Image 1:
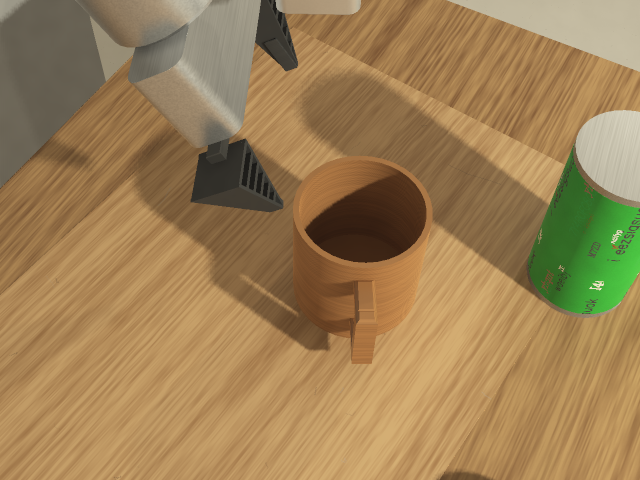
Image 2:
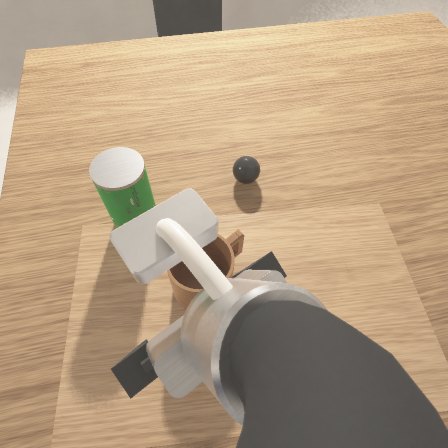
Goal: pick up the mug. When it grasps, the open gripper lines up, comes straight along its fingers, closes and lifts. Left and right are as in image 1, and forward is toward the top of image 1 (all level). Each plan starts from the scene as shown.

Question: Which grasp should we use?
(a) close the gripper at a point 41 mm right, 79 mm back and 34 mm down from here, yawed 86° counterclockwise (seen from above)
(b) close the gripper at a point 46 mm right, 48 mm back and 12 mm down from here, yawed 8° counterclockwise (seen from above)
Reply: (a)
